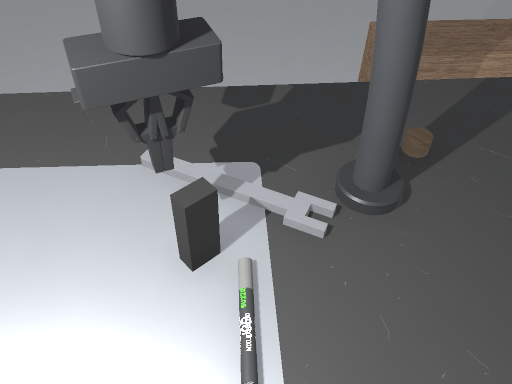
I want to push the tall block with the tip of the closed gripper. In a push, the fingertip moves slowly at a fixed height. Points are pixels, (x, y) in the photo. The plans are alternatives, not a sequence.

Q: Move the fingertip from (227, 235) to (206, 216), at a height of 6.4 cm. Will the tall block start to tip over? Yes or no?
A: Yes

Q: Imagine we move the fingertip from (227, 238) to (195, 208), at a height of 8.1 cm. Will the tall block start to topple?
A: Yes.
